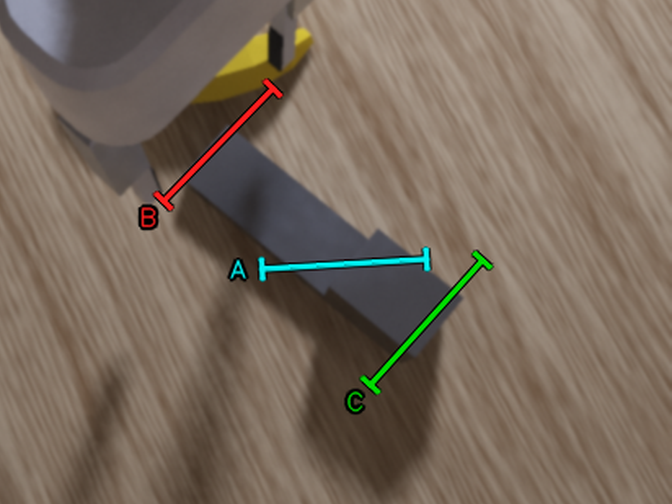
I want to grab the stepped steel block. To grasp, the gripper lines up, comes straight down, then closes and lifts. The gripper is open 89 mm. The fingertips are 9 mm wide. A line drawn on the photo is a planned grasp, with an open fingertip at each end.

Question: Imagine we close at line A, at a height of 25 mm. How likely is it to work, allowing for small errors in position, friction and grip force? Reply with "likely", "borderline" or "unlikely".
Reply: unlikely
